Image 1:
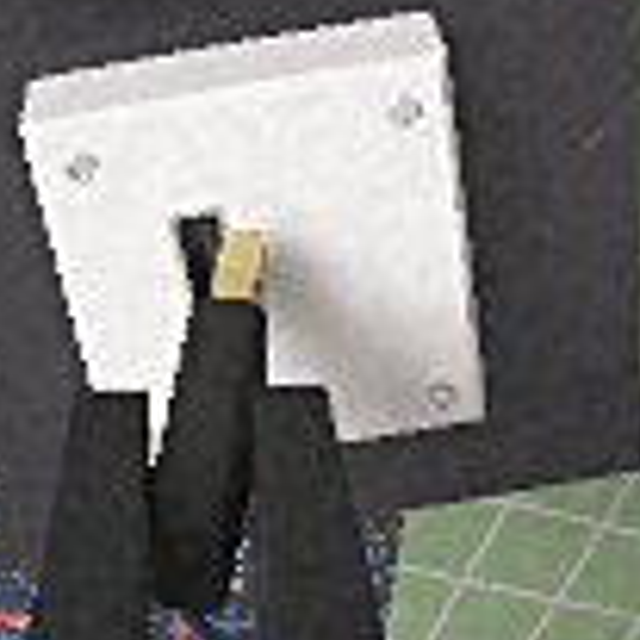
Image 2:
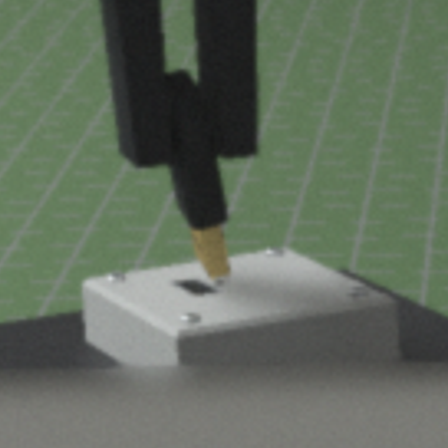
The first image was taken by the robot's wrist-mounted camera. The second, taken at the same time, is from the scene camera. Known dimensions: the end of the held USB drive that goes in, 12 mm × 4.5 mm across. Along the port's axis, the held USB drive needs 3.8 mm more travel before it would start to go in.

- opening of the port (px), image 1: (206, 263)
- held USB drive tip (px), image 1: (245, 268)
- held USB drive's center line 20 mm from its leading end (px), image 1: (219, 403)
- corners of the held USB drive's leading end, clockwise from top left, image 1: (224, 226), (265, 230), (265, 309), (225, 305)
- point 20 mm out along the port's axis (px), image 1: (208, 363)
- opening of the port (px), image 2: (195, 287)
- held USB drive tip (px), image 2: (213, 264)
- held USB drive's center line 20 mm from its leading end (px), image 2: (195, 177)
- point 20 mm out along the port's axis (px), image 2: (189, 190)
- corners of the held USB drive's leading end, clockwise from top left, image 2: (195, 255), (216, 249), (231, 274), (210, 280)
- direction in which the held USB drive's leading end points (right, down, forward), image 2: [0.22, 0.91, 0.35]
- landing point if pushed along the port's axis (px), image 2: (214, 283)
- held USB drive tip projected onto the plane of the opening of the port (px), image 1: (244, 251)

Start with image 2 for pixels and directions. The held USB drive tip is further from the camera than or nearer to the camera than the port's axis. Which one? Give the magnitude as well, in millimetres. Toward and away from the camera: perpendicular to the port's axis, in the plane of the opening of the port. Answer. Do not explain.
further, 2 mm

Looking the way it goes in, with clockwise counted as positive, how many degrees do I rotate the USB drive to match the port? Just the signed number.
-10.3

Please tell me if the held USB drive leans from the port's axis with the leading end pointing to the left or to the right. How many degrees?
right, 6.7°

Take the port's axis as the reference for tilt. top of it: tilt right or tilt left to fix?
right

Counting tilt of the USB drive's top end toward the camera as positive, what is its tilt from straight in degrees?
14.4°

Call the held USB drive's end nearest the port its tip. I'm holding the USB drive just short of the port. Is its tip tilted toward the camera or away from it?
Away from the camera.

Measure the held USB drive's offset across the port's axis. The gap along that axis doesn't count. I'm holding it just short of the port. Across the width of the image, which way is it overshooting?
To the right.

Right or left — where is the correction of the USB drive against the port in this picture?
Left

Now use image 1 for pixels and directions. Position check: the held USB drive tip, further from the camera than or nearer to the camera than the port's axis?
nearer

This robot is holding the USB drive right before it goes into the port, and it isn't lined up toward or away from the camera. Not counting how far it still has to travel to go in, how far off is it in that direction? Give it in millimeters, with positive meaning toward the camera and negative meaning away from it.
+1 mm
